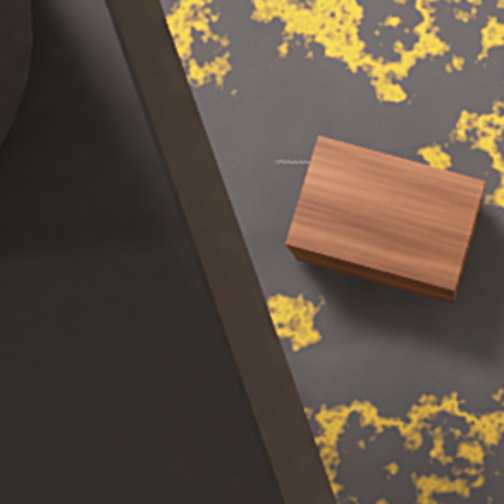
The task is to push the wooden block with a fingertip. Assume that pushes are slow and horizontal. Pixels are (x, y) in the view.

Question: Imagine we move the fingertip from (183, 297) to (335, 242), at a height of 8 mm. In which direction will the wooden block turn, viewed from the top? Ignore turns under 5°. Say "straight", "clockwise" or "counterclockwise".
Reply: straight
